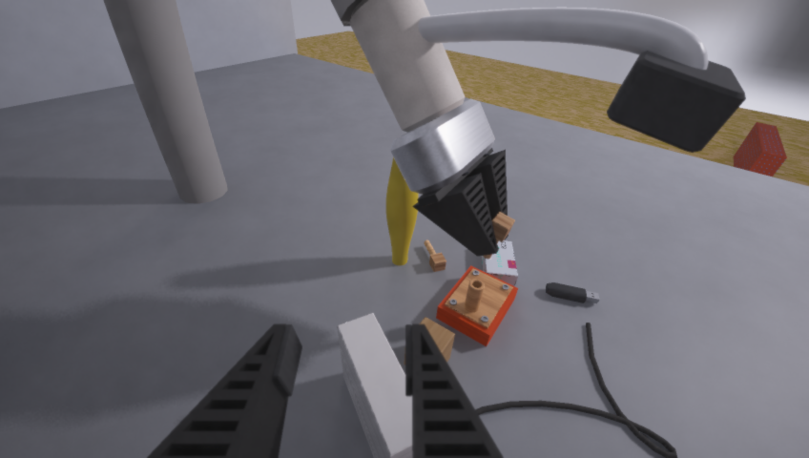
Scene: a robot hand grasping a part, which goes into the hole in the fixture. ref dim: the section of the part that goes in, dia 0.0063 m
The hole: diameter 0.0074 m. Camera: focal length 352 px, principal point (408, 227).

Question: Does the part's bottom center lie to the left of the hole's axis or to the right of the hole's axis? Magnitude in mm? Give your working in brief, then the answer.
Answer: Bottom at (486, 255), hole at (476, 283)
Gap along the axis ≈ 26.3 mm
Pushed straight in, it lands at (481, 279)
Its miss has a component of 3.0 px to the right
Scale that way ≈ 1.27 px/mm
Offset = 3.0 / 1.27 = 2.4 mm
So: 2.4 mm right
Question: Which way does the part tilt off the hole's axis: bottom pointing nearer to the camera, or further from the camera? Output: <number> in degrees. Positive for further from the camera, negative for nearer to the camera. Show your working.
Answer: If it were straight, the part would be seen about 50° from end-on
It's seen about 44° from end-on
Its tail end leans 50 - 44 = 6° nearer to the camera, so its bottom points further from the camera
So: +6
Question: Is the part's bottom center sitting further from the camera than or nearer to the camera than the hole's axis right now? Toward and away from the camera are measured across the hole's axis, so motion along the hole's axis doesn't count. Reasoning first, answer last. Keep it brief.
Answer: Bottom at (486, 255), hole at (476, 283)
Gap along the axis ≈ 26.3 mm
Pushed straight in, it lands at (481, 279)
Its miss has a component of 5.2 px further from the camera
Scale that way ≈ 0.87 px/mm
Offset = 5.2 / 0.87 = 6.0 mm
So: Further
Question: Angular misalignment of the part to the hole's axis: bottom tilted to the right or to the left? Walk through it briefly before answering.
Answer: Bottom at (486, 255)
30 mm back along its center line: (499, 229)
If it were straight, that would be at (494, 225)
The difference has a component of 5.8 px to the right
At about 1.44 px/mm, that's 5.8 / 1.44 = 4.0 mm
Its tail end leans asin(4.0 / 30) = 8° that way, so its bottom points to the left
So: Left
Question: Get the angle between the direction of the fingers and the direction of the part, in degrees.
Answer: 45
